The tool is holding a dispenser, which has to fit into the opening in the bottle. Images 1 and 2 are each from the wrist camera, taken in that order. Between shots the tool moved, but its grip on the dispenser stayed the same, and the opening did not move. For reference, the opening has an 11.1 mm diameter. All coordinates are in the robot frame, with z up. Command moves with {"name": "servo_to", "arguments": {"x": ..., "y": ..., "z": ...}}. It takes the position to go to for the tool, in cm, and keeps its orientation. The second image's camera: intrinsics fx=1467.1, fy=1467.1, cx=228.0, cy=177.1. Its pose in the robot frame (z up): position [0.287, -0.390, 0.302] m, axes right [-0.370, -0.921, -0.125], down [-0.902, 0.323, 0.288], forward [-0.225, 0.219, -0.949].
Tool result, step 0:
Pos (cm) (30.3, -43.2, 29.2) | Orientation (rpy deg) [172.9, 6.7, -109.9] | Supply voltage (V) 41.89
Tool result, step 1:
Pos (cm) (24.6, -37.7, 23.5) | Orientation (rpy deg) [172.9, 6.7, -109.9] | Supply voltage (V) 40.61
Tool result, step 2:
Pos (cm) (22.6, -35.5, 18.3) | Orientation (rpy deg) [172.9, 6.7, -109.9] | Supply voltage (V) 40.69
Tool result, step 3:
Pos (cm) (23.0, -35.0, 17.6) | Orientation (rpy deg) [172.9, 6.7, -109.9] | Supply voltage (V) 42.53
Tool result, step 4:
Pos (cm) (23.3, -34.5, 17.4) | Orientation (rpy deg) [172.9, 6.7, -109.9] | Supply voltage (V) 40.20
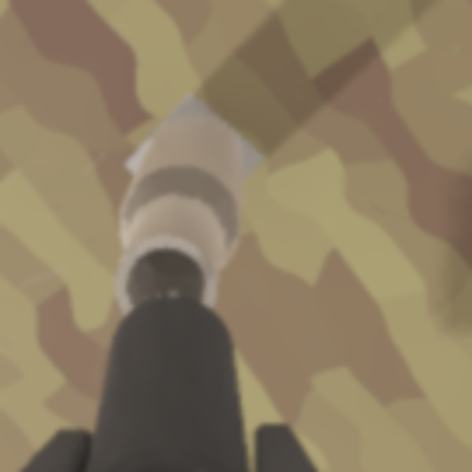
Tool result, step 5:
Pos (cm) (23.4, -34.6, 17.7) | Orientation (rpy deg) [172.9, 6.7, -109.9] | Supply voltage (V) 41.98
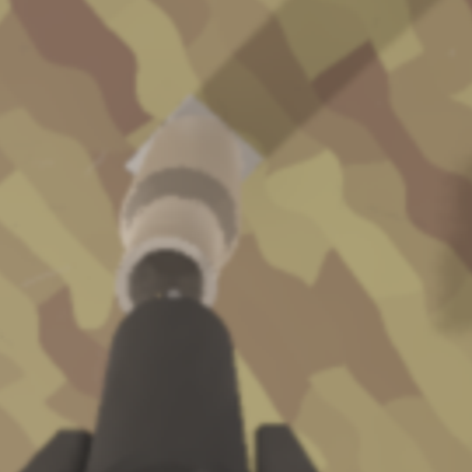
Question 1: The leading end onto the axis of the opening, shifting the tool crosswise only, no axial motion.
{"name": "servo_to", "arguments": {"x": 23.5, "y": -34.5, "z": 17.7}}
